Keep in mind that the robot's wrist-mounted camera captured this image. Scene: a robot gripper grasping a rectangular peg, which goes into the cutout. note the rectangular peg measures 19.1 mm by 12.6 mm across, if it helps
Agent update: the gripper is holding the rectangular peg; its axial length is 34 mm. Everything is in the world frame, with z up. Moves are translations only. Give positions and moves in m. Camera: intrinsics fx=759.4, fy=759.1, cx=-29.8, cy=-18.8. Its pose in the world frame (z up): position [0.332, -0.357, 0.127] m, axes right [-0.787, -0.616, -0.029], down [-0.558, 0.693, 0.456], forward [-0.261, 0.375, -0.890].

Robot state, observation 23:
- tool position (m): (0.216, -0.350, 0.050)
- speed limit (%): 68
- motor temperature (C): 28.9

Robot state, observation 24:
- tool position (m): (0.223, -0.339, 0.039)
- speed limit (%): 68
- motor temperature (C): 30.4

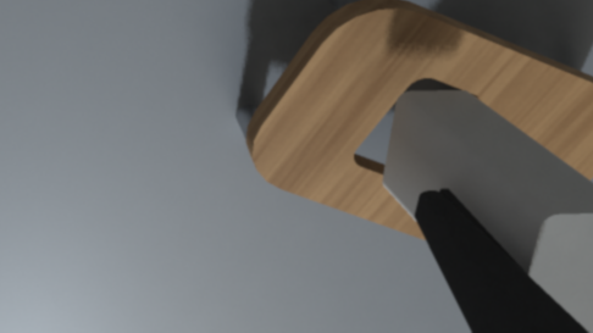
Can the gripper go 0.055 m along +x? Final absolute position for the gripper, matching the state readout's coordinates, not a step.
(0.278, -0.339, 0.039)
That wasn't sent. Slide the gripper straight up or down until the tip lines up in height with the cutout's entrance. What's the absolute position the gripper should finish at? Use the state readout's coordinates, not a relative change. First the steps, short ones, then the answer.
Now at (0.223, -0.339, 0.039)
Move by (0.000, 0.000, -0.009)
x: 0.223 + 0.000 = 0.223
y: -0.339 + 0.000 = -0.339
z: 0.039 - 0.009 = 0.030
So: (0.223, -0.339, 0.030)
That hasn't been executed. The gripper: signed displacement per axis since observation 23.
(0.007, 0.011, -0.011)
